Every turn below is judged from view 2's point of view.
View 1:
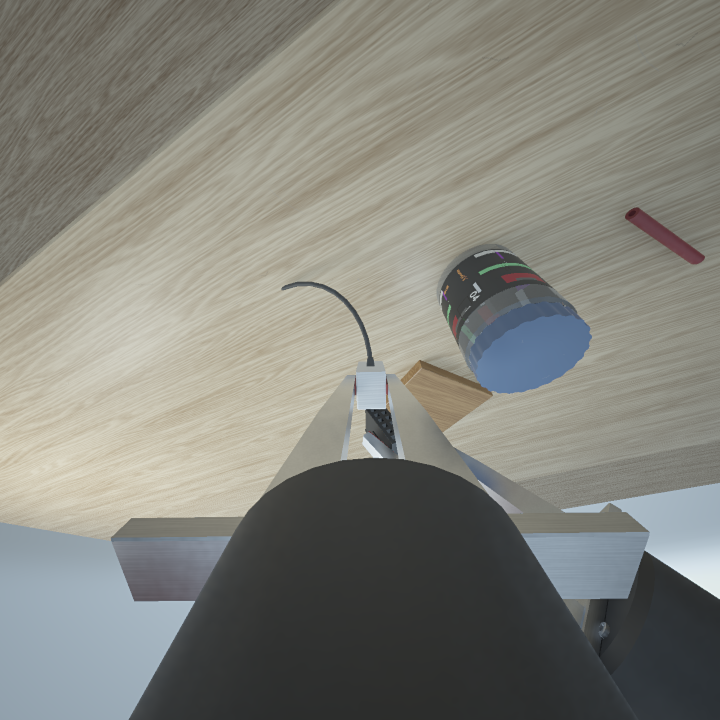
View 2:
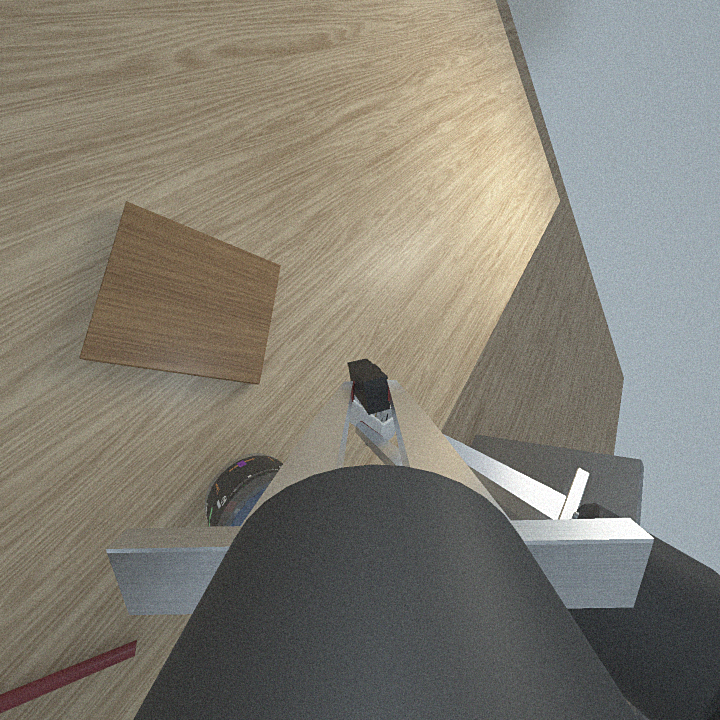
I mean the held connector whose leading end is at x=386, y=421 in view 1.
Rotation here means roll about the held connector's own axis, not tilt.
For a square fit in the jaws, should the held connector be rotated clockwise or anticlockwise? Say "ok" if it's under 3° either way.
Clockwise
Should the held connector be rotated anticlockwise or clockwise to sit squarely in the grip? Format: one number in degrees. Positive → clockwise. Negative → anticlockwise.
18
